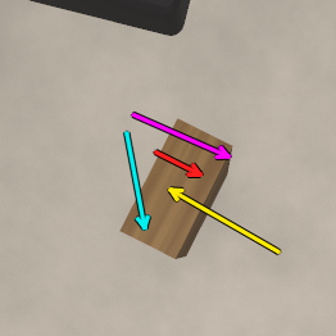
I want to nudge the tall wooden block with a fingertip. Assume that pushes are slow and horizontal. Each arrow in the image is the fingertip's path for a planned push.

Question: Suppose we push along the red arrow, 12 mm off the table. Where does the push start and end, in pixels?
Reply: From (156, 152) to (200, 174)

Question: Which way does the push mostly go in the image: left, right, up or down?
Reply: right

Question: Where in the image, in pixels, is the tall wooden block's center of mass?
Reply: (182, 198)

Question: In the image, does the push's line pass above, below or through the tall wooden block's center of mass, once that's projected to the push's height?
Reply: Above it

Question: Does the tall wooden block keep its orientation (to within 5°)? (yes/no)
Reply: no
